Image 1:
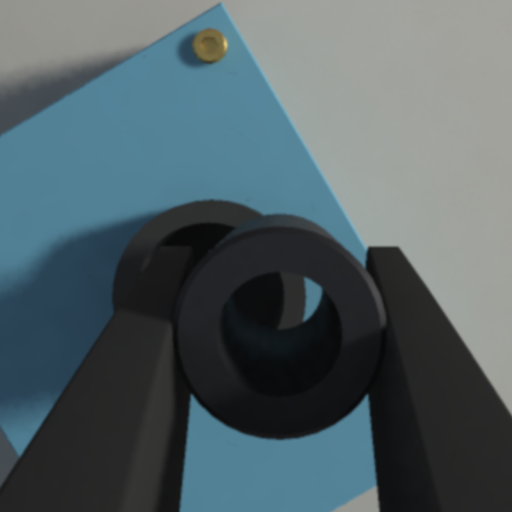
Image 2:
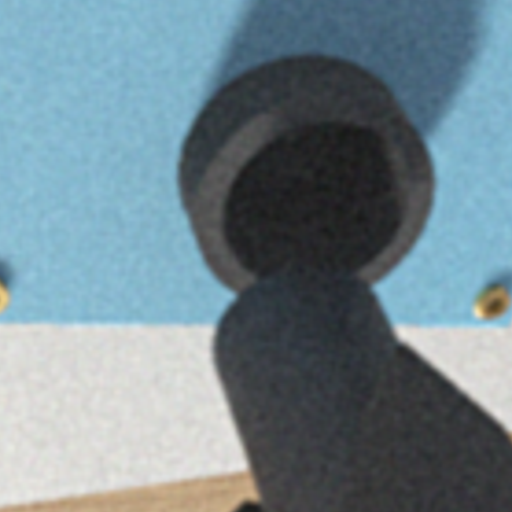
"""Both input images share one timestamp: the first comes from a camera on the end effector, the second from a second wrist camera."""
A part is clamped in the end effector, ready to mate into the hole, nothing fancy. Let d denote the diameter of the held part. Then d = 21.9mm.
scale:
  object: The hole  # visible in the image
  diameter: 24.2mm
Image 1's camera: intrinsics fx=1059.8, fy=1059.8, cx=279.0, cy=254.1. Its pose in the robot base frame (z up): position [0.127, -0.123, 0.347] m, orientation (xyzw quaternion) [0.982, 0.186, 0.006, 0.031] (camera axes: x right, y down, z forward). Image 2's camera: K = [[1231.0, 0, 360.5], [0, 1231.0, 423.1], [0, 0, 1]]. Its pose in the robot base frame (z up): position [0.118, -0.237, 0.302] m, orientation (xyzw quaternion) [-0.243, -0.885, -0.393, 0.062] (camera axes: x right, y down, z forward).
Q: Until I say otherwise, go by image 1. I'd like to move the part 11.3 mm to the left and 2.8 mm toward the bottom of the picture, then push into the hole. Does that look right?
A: Yes. It's already straight, so go ahead.
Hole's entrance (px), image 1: (209, 297)
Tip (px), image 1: (279, 286)
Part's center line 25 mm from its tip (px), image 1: (279, 305)
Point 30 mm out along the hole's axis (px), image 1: (194, 321)
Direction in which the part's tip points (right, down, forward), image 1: [0.00, -0.06, 1.00]
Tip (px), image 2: (298, 338)
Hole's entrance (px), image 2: (317, 209)
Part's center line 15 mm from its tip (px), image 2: (333, 420)
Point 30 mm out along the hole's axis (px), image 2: (395, 362)
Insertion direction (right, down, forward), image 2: [-0.30, -0.67, 0.68]
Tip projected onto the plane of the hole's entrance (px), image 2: (274, 282)
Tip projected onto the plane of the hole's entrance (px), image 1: (279, 280)

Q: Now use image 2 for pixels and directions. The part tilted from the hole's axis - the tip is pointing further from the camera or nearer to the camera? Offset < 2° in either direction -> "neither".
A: neither
